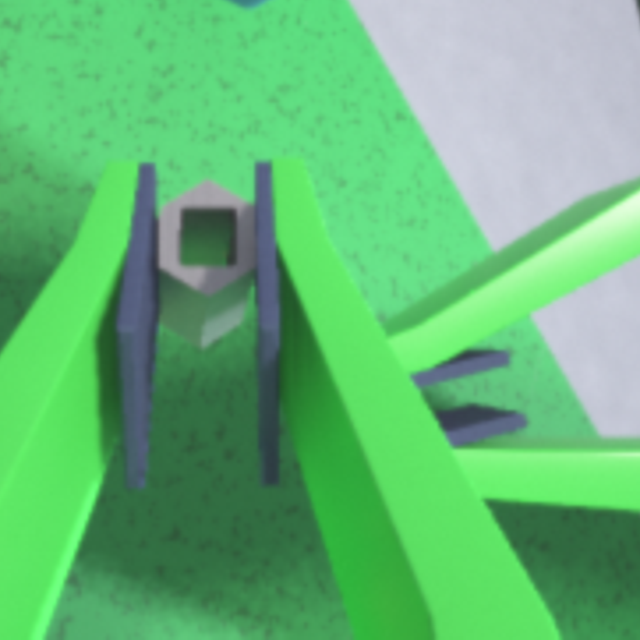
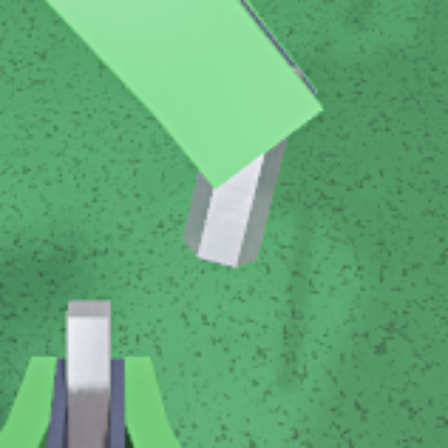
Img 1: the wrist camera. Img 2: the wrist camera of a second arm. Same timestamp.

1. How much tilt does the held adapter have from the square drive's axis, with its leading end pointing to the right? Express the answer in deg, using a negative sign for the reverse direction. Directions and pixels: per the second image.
-11.9
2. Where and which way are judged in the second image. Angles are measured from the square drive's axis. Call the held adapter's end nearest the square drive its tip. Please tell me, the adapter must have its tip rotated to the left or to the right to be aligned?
To the right.
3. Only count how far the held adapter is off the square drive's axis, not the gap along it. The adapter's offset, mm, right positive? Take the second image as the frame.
21 mm
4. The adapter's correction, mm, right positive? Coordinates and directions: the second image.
-21 mm
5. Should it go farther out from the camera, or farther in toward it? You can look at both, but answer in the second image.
Farther in toward the camera, 24 mm.
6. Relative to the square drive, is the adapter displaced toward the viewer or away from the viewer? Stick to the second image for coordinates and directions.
Away from the viewer
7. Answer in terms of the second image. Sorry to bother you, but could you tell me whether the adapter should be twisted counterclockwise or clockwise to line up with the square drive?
Counterclockwise
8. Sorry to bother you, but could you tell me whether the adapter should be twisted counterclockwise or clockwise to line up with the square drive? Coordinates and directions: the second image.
Counterclockwise
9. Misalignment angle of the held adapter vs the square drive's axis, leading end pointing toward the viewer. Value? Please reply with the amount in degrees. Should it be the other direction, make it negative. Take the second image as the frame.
-4.6
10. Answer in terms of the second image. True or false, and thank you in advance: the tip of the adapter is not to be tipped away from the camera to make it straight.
True
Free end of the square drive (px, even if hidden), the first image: [392, 433]
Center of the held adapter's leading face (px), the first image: [200, 298]
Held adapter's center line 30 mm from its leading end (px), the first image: [207, 244]
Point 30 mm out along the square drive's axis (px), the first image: [428, 469]
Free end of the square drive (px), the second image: [89, 309]
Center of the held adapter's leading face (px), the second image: [218, 251]
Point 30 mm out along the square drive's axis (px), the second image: [88, 107]
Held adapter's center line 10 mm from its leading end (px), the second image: [232, 197]
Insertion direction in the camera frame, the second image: [0.00, 0.99, 0.12]
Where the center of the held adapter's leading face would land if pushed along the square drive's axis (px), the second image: [218, 259]
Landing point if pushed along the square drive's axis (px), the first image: [200, 298]
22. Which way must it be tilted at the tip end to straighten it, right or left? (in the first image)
right
